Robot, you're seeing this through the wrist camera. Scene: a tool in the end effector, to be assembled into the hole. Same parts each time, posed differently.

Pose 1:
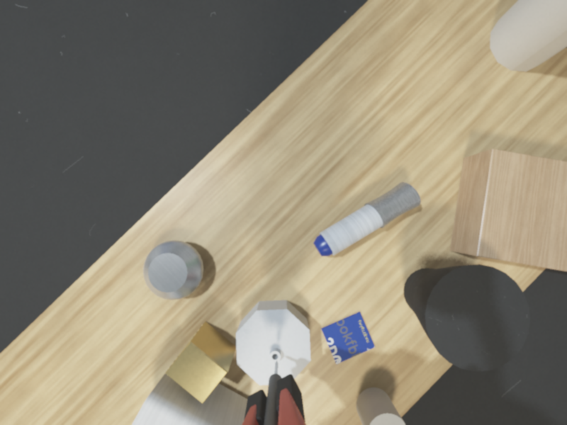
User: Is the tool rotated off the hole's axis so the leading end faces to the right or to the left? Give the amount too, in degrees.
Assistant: right, 1 degree
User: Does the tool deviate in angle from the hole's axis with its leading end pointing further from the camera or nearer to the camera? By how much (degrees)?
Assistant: further, 1 degree
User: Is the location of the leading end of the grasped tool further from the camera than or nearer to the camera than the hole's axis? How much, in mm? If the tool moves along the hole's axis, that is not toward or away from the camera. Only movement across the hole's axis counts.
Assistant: nearer, 0.8 mm
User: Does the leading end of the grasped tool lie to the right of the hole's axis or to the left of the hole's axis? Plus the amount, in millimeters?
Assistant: right, 1.5 mm
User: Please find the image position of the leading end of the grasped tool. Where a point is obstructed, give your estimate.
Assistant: [276, 360]
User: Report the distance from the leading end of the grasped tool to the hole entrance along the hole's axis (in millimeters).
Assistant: 5.0 mm

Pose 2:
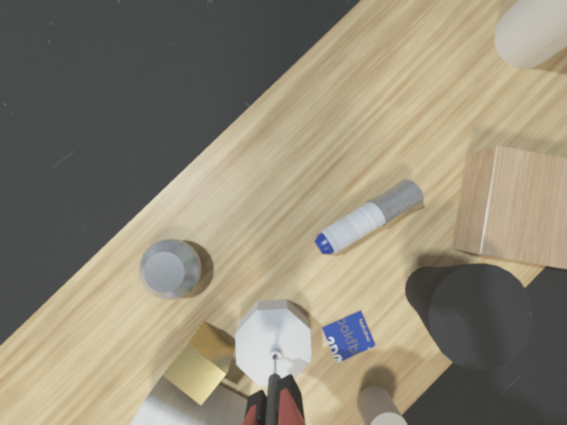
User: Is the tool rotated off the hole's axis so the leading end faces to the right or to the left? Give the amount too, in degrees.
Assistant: 0 degrees
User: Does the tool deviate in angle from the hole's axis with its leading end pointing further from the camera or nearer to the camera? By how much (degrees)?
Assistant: 0 degrees
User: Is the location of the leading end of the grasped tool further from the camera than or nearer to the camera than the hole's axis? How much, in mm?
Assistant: 0.0 mm
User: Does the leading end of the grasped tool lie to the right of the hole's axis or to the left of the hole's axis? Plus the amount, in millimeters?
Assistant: 0.0 mm
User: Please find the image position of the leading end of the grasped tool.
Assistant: [275, 359]
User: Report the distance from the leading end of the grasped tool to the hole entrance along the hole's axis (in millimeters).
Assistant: 2.0 mm

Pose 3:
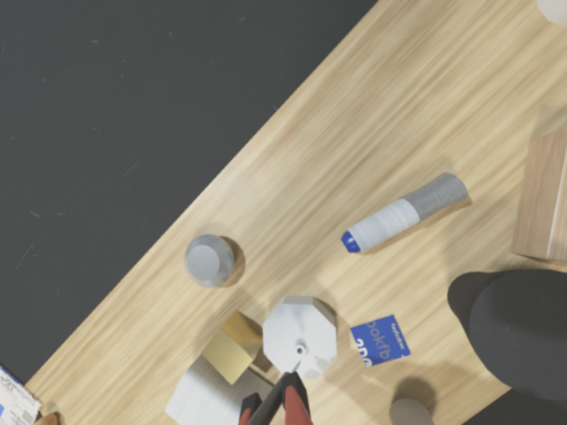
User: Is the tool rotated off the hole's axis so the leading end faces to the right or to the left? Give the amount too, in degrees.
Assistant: right, 18 degrees
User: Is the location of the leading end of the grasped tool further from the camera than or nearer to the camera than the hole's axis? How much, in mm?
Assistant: further, 0.5 mm
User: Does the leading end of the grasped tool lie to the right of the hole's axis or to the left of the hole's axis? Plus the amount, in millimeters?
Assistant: right, 1.7 mm
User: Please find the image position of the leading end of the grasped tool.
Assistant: [300, 360]
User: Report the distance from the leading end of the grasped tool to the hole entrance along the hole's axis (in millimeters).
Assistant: 9.0 mm

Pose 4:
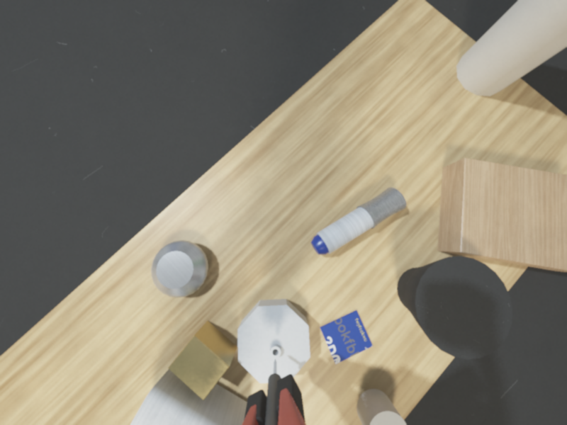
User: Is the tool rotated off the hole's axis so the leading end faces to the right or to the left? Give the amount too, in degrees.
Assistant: left, 1 degree
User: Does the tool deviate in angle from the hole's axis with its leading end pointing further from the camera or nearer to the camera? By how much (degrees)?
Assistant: nearer, 7 degrees
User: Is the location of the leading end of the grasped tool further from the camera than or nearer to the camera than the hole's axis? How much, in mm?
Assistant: nearer, 0.2 mm
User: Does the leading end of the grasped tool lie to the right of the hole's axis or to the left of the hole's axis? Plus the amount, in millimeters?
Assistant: right, 0.1 mm
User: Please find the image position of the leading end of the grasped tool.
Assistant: [275, 359]
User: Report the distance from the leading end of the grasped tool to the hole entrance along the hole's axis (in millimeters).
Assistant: 9.5 mm
